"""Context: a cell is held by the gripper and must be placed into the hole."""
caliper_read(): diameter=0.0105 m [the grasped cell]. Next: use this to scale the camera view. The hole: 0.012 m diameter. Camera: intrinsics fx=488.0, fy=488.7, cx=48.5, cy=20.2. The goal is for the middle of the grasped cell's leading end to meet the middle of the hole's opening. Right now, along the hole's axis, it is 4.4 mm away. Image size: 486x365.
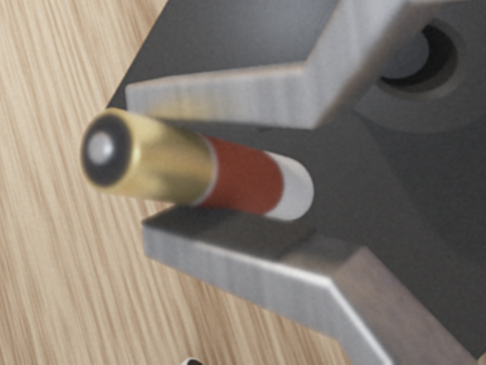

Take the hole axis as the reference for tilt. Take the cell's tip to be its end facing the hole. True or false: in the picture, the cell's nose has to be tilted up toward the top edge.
True
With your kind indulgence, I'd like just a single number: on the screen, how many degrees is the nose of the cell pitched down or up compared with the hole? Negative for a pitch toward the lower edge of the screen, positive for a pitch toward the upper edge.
-18°
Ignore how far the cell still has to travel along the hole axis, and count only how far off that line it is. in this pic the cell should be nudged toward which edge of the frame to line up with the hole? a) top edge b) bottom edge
a
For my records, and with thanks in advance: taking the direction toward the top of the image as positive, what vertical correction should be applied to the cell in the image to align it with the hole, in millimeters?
+23.4 mm
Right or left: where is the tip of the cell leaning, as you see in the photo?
right
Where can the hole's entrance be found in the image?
[413, 57]
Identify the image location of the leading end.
[283, 188]
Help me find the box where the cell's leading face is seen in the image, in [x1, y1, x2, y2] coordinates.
[256, 158, 312, 218]
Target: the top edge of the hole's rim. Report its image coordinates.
[413, 21]
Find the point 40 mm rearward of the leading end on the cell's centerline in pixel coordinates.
[126, 154]
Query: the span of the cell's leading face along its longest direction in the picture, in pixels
62 px
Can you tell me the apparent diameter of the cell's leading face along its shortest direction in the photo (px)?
54 px
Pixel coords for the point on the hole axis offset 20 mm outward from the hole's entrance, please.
[441, 69]
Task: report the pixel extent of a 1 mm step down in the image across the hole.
6.1
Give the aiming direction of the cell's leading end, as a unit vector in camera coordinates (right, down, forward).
[0.78, 0.30, 0.55]
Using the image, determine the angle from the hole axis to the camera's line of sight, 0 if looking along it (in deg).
9 deg
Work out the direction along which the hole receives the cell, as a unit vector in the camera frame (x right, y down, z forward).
[0.48, -0.01, 0.88]
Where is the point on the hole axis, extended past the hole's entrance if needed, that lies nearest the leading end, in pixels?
[418, 59]
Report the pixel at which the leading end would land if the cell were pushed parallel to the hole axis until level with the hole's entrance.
[284, 180]
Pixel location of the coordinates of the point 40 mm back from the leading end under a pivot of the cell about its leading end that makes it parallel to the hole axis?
[263, 306]
